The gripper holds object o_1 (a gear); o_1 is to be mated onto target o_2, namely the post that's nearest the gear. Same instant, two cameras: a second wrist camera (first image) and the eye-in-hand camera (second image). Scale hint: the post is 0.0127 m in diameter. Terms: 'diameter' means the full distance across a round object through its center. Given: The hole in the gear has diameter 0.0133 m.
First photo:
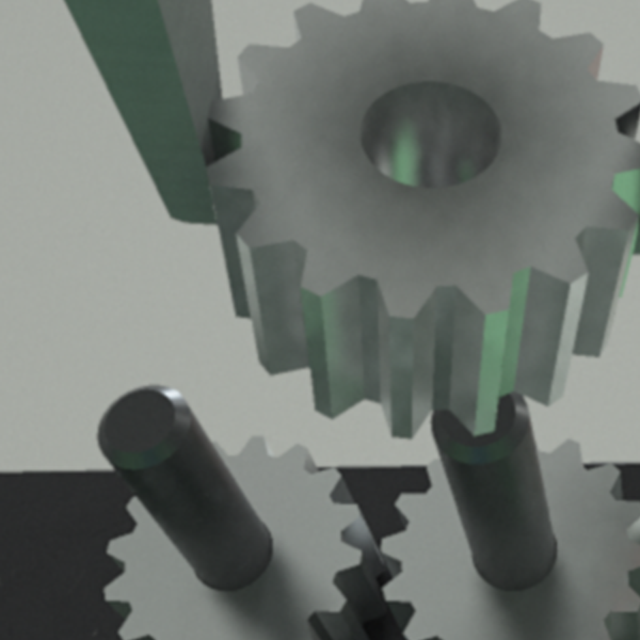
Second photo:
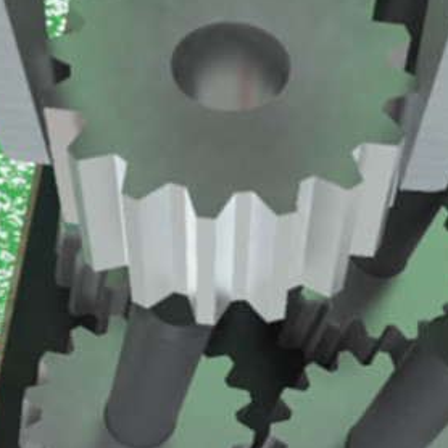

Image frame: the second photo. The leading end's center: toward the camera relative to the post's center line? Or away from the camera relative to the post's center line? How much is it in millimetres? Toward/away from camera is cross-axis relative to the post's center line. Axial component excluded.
0.1 mm toward
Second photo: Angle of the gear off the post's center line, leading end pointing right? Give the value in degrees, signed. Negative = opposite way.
+10.1
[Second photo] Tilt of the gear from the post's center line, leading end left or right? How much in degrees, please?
10.1 deg right
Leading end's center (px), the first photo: (427, 267)
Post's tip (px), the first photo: (478, 413)
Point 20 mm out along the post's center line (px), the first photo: (455, 325)
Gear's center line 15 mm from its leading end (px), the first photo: (430, 176)
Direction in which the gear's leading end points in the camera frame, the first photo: [-0.04, 0.54, 0.84]
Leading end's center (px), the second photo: (227, 181)
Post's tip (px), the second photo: (178, 298)
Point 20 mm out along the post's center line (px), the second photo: (201, 223)
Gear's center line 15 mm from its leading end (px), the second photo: (229, 102)
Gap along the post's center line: 30.7 mm
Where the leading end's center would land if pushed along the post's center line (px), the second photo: (187, 302)
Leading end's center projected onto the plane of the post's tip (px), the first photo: (467, 411)
